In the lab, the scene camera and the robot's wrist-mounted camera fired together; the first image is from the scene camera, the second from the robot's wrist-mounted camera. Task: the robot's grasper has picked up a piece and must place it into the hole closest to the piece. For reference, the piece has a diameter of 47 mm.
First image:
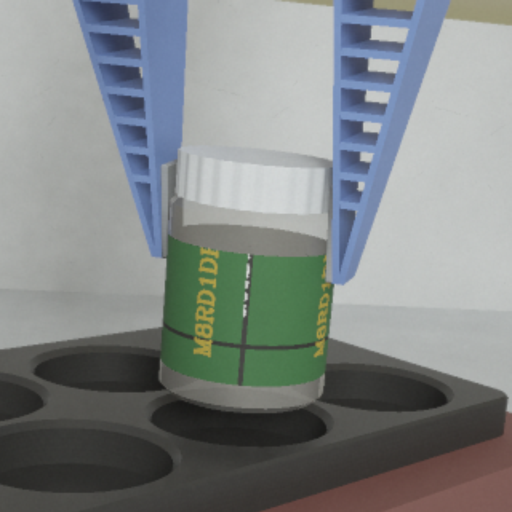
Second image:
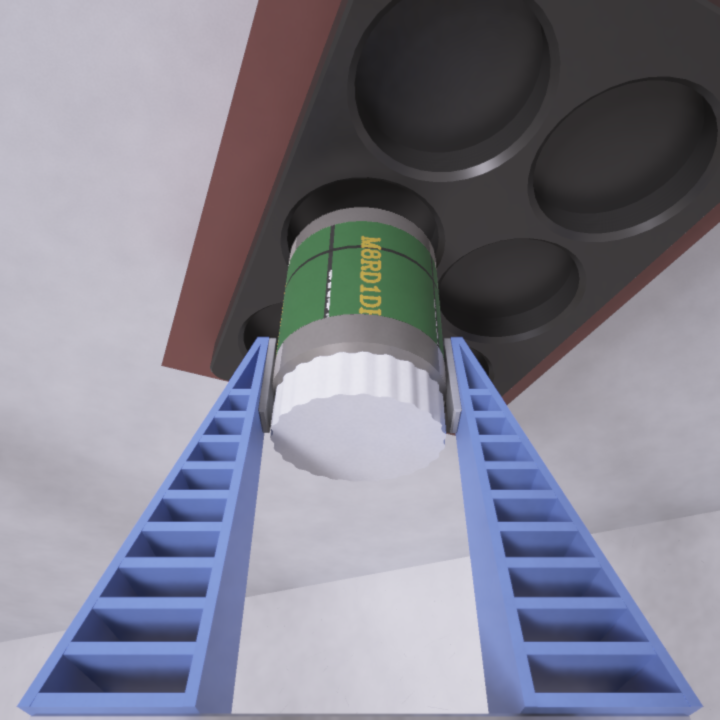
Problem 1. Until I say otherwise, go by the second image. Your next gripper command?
It's lined up and straight, so guide it straight in.
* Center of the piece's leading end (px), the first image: (241, 389)
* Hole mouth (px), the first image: (240, 415)
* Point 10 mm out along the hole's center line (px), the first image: (242, 382)
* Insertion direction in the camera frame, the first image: [-0.09, 0.96, 0.27]
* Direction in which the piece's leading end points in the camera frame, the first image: [-0.11, 0.96, 0.28]
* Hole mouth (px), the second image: (362, 247)
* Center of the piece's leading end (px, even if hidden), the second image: (362, 262)
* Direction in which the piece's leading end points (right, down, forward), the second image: [0.02, -0.79, 0.61]
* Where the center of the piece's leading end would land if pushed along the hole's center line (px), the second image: (362, 246)
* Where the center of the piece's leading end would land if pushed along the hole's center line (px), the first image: (239, 415)
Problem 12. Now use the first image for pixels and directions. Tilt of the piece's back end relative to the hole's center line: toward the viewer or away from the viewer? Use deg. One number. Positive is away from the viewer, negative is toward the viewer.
-0.3
